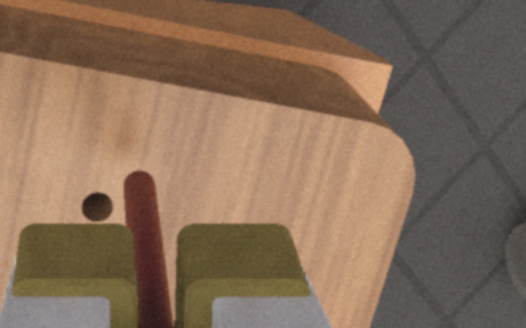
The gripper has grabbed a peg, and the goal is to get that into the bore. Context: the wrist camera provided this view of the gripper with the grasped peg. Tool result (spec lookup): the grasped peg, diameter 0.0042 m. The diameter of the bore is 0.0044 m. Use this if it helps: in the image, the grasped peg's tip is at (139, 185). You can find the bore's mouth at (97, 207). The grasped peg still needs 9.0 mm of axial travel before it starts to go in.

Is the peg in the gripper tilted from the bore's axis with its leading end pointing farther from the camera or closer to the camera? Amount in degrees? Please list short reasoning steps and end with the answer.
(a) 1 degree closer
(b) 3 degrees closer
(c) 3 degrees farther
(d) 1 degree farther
Leading end at (139, 185)
30 mm back along its center line: (147, 268)
If it were straight, that would be at (171, 275)
The difference has a component of 13.5 px closer to the camera
At about 8.13 px/mm, that's 13.5 / 8.13 = 1.7 mm
Its back end leans asin(1.7 / 30) = 3° that way, so its leading end points farther from the camera
Final answer: c
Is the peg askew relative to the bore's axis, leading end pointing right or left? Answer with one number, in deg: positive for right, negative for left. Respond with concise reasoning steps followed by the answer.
Leading end at (139, 185)
30 mm back along its center line: (147, 268)
If it were straight, that would be at (171, 275)
The difference has a component of 20.8 px left
At about 8.93 px/mm, that's 20.8 / 8.93 = 2.3 mm
Its back end leans asin(2.3 / 30) = 4° that way, so its leading end points right
Final answer: +4
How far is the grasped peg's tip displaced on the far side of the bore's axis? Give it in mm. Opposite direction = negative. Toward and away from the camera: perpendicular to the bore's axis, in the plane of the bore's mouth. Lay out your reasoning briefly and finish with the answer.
Leading end at (139, 185), bore at (97, 207)
Gap along the axis ≈ 9.0 mm
Pushed straight in, it lands at (131, 163)
Its miss has a component of 31.3 px closer to the camera
Scale that way ≈ 6.82 px/mm
Offset = 31.3 / 6.82 = 4.6 mm
Final answer: -4.6
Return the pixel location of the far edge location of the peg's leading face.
(143, 200)
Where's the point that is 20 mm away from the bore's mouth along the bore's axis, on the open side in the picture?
(112, 262)
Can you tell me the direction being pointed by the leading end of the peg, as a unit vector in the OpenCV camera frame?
[0.00, -0.39, 0.92]
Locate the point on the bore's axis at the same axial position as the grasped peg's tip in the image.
(103, 230)
